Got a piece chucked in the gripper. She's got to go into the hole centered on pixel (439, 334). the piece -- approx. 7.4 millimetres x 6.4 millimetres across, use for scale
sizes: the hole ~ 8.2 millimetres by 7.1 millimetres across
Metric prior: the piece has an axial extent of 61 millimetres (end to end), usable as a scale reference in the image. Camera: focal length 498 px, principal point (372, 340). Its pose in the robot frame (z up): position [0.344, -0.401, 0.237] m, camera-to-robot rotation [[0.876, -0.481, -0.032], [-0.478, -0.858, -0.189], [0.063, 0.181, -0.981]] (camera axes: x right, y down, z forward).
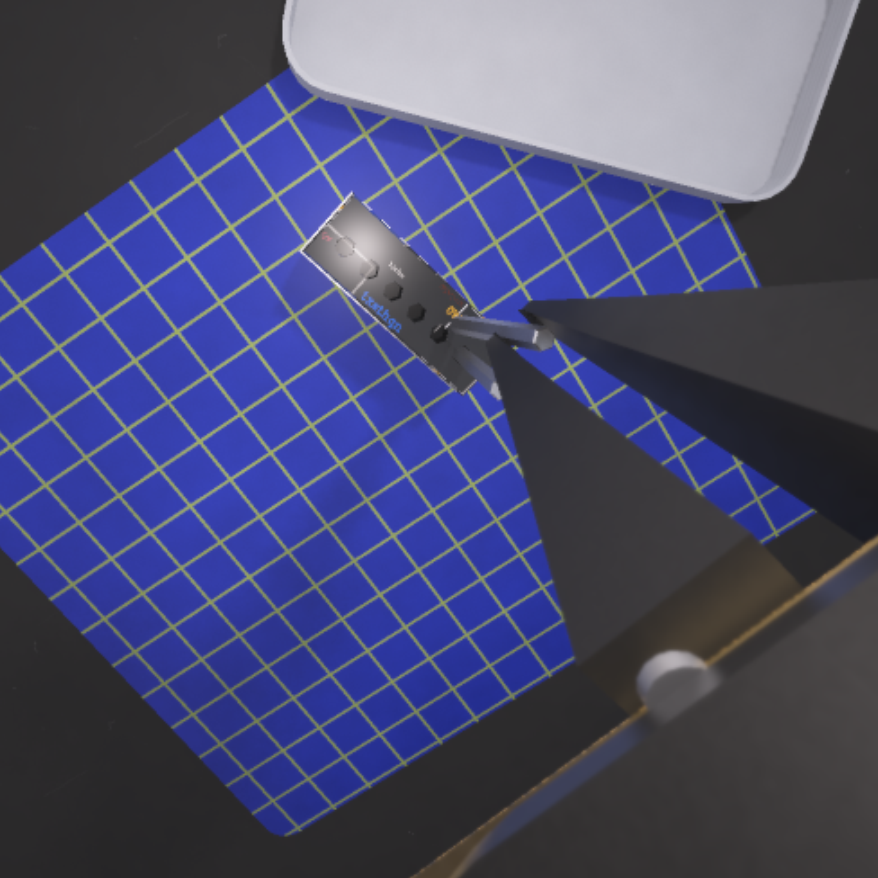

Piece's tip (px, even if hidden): (457, 324)
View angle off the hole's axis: 15 degrees
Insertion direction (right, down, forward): [-0.06, -0.18, 0.98]
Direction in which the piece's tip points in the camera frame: [-0.23, -0.10, 0.97]

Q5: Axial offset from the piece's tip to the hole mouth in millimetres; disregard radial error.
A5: Unclear from nearly end-on: about 0 to 12 mm. A side view would settle it.
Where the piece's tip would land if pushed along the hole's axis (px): (453, 321)

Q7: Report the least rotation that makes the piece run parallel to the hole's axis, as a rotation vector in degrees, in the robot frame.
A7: [-1, -11, 0]

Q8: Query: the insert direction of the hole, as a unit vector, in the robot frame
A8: [0.00, 0.00, -1.00]

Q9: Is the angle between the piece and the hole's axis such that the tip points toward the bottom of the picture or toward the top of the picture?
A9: Down

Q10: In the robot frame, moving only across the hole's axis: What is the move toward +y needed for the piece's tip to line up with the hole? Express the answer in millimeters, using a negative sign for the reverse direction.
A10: -2

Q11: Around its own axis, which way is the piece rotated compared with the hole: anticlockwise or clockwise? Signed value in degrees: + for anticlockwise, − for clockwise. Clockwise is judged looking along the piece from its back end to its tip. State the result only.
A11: -2

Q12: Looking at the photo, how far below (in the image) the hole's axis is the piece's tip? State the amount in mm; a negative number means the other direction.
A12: -5

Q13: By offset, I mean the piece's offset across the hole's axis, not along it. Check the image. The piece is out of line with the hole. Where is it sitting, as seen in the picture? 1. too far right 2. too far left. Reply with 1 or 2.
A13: 1

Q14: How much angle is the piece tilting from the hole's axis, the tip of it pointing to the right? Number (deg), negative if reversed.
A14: -10

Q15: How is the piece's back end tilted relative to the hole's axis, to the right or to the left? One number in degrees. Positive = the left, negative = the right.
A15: -10
